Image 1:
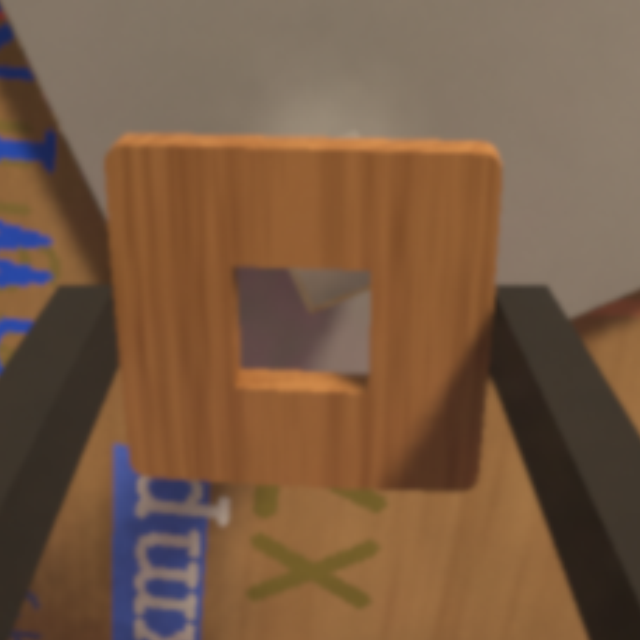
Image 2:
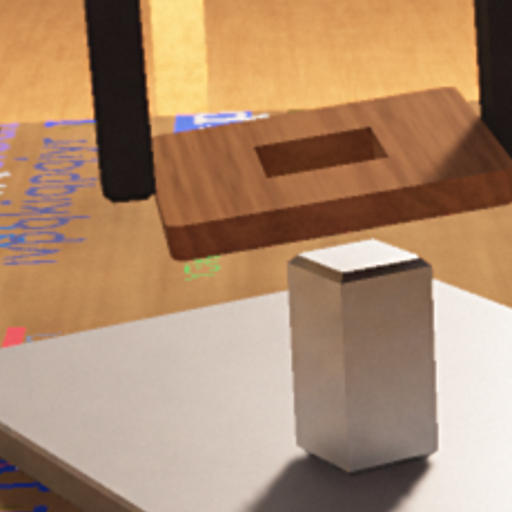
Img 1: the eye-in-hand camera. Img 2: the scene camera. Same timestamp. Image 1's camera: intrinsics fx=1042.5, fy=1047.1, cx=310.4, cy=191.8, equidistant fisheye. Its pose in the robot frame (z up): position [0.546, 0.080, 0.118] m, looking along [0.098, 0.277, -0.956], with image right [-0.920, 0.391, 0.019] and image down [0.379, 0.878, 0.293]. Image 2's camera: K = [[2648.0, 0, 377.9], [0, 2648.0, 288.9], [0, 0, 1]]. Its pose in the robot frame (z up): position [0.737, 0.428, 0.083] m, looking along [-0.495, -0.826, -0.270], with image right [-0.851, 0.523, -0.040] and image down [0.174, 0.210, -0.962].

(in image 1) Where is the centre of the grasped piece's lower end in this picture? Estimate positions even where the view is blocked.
(304,313)
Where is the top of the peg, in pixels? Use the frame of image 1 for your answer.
(339,250)
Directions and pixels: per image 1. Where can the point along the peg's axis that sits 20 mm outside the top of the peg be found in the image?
(346,312)
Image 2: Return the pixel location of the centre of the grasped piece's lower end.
(324,185)
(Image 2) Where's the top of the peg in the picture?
(358,255)
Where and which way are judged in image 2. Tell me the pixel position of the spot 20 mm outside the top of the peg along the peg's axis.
(352,112)
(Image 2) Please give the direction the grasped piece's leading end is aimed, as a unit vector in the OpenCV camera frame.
[0.13, 0.94, 0.33]
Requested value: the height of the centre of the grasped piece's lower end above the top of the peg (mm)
11.1 mm
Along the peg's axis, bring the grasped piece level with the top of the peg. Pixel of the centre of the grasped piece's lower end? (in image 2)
(328,265)
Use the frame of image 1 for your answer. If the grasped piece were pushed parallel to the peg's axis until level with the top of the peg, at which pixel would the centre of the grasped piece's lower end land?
(303,279)
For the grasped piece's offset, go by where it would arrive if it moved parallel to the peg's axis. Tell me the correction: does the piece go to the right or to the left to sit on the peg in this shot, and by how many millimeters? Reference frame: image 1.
To the right, 5.0 millimeters
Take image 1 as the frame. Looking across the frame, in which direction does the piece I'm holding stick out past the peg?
To the left.
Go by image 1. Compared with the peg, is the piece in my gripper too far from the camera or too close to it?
It's too far from the camera.
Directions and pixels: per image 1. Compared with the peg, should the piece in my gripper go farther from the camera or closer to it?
It should go closer to the camera.
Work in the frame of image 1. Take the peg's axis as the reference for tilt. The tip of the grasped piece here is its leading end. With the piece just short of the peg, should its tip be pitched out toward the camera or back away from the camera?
Back away from the camera
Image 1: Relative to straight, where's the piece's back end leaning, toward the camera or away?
It's leaning away from the camera.
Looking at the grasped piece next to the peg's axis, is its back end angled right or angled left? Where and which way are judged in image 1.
left
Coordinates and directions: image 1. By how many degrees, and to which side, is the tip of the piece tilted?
6° to the right
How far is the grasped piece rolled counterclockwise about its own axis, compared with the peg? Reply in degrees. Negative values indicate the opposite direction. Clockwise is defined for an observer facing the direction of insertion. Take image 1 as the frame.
-23
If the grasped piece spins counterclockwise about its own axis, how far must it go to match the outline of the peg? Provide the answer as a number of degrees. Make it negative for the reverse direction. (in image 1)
23
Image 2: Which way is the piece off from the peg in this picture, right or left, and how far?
Left, 4.2 mm
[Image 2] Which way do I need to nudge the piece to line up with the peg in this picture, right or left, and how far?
Right, 4.2 mm
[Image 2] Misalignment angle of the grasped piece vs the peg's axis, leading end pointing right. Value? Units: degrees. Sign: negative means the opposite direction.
5
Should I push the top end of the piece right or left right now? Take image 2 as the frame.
Right
